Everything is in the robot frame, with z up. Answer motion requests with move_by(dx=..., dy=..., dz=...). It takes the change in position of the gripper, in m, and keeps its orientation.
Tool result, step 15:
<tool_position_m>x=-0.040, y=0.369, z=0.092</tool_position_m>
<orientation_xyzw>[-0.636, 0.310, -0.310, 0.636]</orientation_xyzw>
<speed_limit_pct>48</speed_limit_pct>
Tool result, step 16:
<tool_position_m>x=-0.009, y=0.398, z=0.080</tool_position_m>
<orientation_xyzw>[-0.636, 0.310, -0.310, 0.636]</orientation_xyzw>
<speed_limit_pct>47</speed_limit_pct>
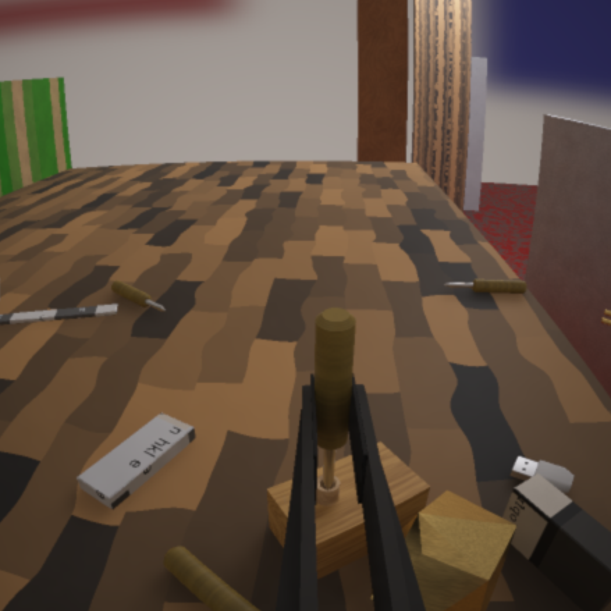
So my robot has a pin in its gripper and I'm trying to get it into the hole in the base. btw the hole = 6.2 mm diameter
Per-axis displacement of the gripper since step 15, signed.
x=0.031, y=0.029, z=-0.012
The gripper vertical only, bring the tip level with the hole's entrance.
move_by(dx=0.000, dy=0.000, dz=0.000)
